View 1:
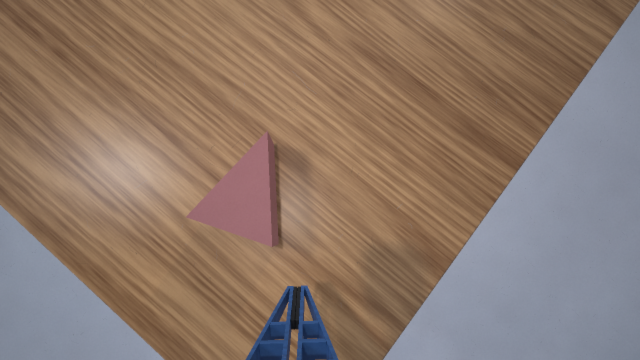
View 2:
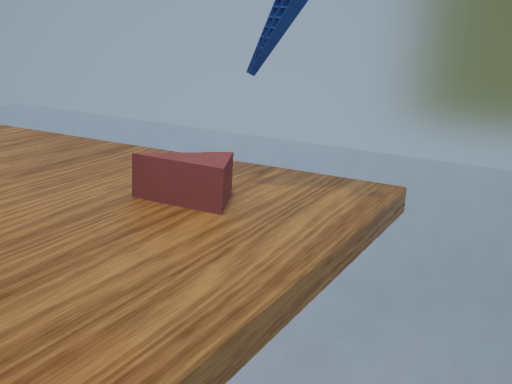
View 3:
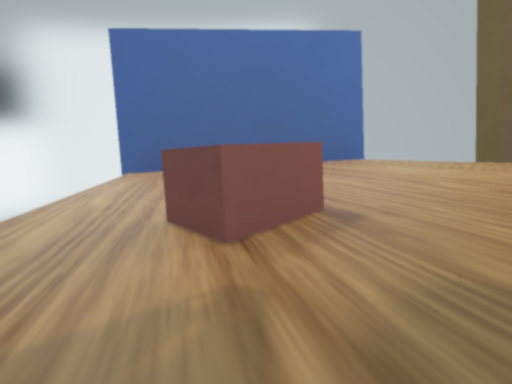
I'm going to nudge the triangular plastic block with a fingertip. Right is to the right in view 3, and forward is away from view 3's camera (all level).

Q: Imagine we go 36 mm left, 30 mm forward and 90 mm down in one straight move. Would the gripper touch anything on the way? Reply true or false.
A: false
